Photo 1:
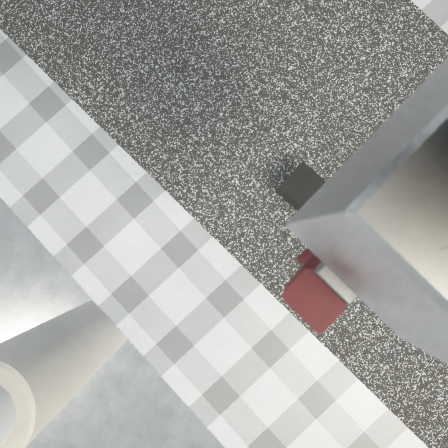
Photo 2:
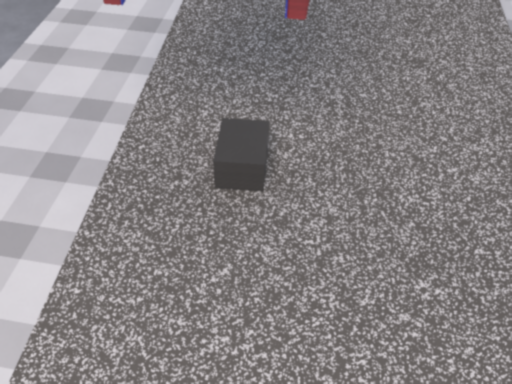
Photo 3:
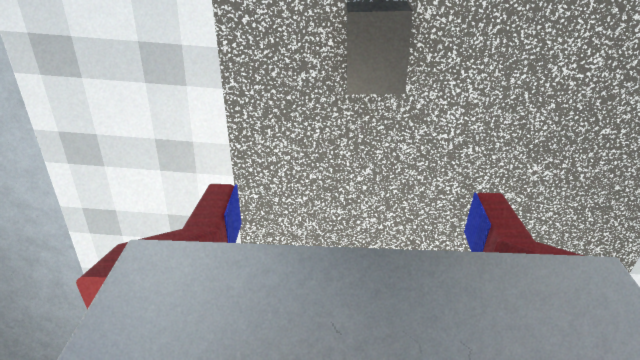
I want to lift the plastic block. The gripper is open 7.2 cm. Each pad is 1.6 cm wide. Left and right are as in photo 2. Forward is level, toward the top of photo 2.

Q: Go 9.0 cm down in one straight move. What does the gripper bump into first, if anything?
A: Nothing
